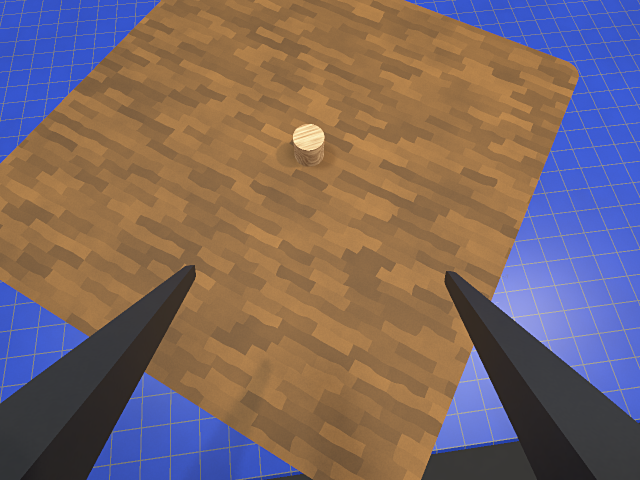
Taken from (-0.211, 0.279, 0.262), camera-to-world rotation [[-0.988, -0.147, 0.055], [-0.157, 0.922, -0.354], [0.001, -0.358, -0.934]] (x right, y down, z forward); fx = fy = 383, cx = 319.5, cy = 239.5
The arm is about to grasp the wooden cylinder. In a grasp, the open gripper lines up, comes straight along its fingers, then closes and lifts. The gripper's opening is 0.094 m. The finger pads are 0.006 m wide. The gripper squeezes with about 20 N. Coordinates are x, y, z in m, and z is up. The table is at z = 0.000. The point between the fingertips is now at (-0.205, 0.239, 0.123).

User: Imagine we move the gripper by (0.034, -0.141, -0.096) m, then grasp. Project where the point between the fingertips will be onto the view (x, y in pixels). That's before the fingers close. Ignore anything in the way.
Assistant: (304, 122)

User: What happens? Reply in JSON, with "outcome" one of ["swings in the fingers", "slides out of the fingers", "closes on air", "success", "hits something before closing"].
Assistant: {"outcome": "closes on air"}
